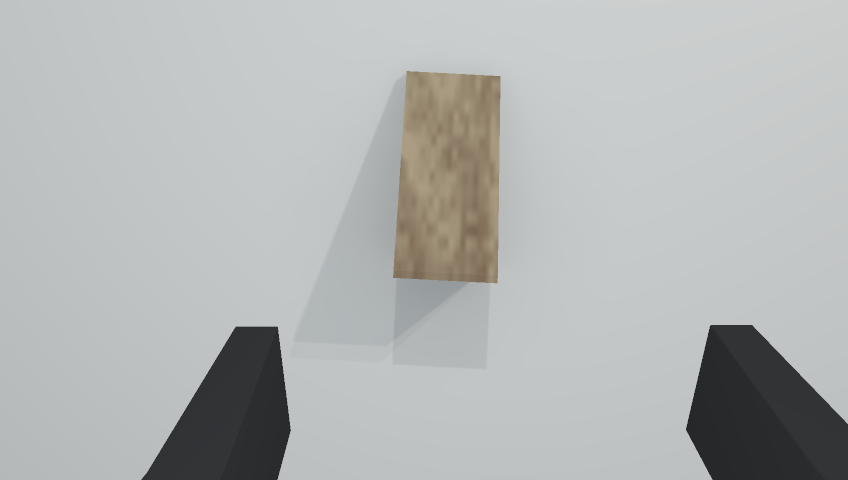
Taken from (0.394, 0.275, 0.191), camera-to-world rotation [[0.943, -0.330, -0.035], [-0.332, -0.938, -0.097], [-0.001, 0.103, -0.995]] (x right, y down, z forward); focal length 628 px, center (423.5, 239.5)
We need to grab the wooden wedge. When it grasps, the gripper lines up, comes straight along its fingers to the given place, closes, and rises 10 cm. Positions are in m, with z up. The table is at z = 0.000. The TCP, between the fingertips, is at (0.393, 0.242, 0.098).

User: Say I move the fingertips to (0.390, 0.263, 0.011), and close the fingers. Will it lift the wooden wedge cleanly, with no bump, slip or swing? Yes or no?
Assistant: Yes

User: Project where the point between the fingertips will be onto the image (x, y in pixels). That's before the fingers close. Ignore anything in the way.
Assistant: (423, 219)

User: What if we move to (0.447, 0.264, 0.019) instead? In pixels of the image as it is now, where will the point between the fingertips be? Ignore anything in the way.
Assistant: (621, 148)

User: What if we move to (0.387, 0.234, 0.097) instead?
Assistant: (466, 439)

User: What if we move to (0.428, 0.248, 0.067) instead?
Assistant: (633, 245)

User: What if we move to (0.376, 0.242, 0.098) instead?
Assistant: (382, 417)
